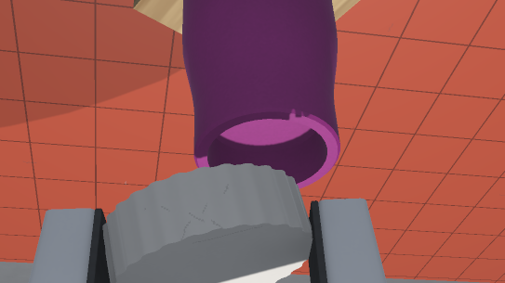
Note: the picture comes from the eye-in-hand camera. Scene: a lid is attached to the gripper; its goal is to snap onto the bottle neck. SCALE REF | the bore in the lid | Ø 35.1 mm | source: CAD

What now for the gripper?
Tilt the lid's tail end 12.0 degrees left and 6.6 degrees closer to the camera, pivoting on its leading end. Move the lid 14 mm right and 13 mm farther from the camera. Then guide it straight on.
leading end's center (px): x=203, y=215
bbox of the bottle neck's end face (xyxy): [196, 111, 337, 194]
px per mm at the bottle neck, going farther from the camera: 2.5
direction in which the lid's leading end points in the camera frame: [-0.25, -0.84, 0.48]
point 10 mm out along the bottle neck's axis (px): x=269, y=192
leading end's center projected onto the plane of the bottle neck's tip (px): x=203, y=124
